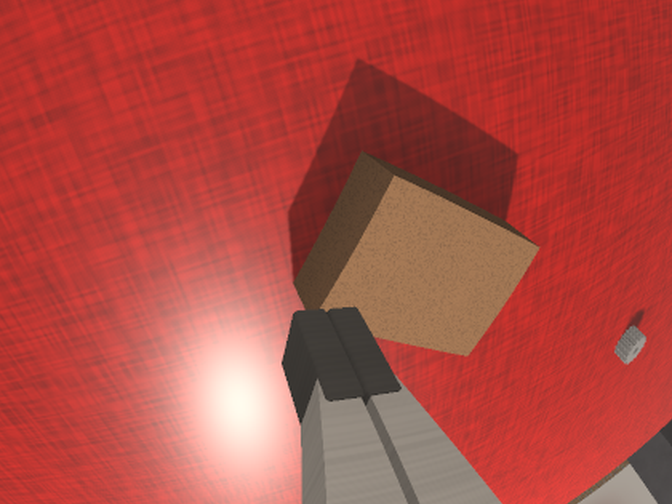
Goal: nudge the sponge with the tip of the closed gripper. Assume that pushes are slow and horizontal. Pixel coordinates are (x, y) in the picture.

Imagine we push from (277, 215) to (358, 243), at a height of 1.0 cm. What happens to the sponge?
It slides along with almost no turn.
